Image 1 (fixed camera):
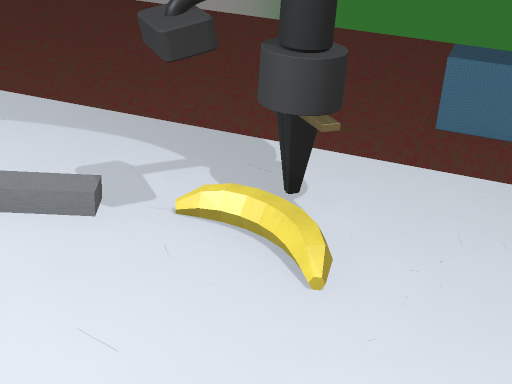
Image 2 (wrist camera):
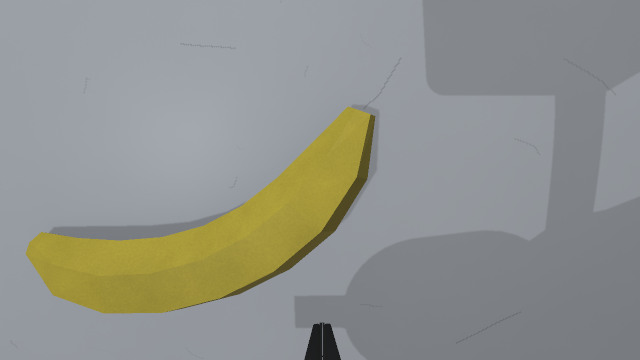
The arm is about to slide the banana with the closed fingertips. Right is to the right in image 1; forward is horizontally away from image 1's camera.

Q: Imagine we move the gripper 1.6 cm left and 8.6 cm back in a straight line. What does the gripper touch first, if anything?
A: The banana
